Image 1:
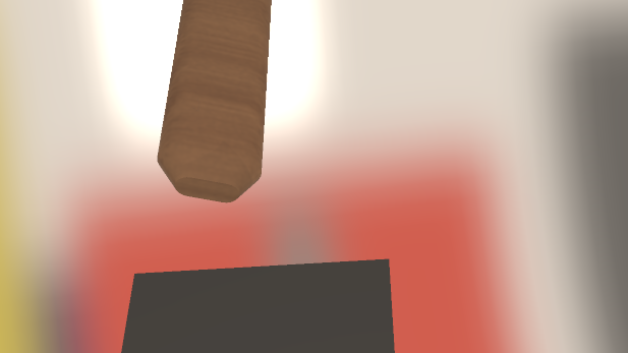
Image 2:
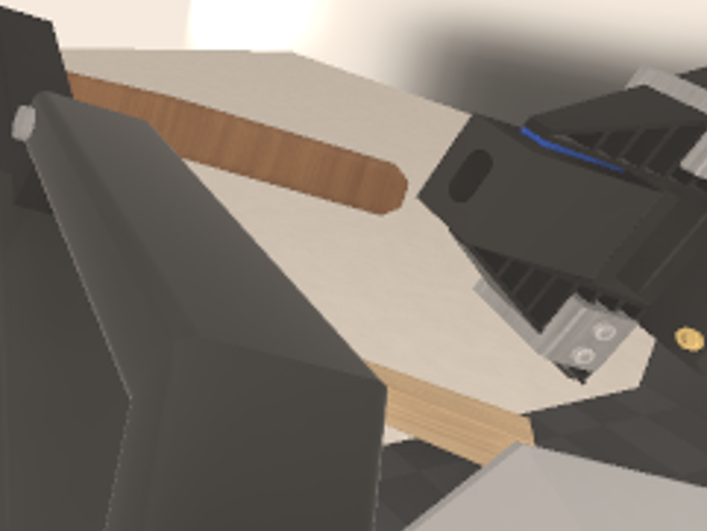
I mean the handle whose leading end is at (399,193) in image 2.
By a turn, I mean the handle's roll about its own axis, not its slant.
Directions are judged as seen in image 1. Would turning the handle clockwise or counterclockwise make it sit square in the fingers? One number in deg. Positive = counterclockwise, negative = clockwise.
29

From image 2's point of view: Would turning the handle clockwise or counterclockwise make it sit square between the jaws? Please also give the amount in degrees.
Clockwise, 29°

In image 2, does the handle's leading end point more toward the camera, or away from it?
Away

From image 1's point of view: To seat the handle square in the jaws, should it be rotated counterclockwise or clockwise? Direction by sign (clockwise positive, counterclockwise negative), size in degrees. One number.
-29

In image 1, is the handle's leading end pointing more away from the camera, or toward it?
Toward
